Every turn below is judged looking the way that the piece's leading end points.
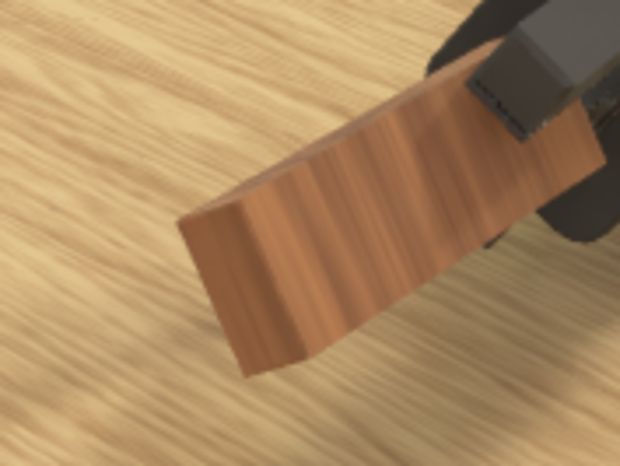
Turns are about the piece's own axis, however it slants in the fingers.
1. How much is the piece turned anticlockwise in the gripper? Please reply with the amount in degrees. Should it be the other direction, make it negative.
23.4
